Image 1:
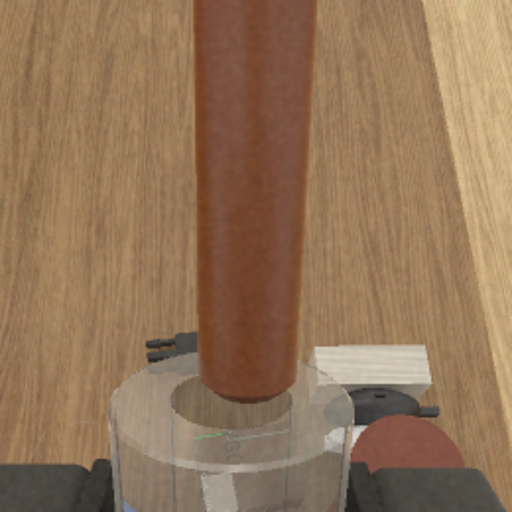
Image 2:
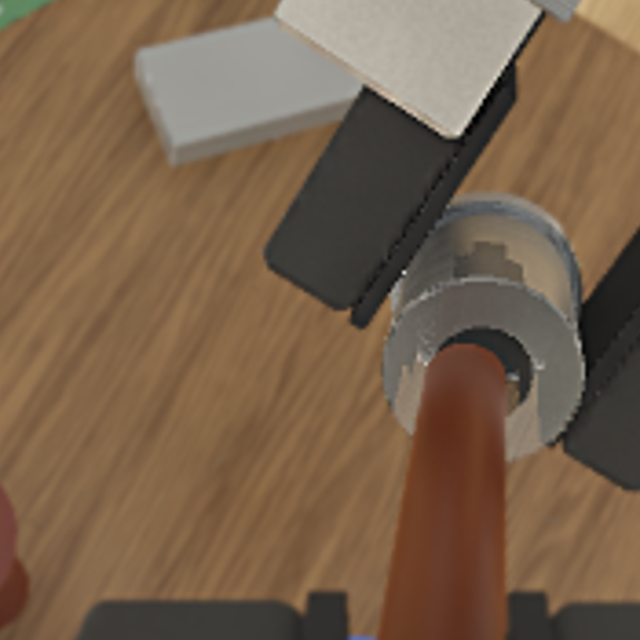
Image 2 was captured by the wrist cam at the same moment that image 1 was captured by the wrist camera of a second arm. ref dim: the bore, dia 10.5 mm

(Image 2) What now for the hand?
Move the grasped pin 1.7 mm right. Then slide it straight in.
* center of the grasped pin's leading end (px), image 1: [247, 387]
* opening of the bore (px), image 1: [231, 398]
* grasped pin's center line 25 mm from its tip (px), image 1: [254, 72]
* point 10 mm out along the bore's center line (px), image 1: [232, 287]
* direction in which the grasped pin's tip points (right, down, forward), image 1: [-0.01, 0.90, 0.43]
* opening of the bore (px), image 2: [482, 375]
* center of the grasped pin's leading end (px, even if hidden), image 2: [465, 377]
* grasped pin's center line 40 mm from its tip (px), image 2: [447, 579]
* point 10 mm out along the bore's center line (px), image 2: [480, 412]
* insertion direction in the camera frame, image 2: [0.06, -0.34, 0.94]
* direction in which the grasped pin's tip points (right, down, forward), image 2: [0.06, -0.35, 0.94]
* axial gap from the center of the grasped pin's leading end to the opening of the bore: 0.5 mm
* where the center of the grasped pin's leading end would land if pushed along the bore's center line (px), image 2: [465, 376]
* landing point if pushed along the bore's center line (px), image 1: [247, 392]
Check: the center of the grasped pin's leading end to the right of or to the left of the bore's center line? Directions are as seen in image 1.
right
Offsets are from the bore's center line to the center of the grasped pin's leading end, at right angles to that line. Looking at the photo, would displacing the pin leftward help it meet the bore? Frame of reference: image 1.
Yes
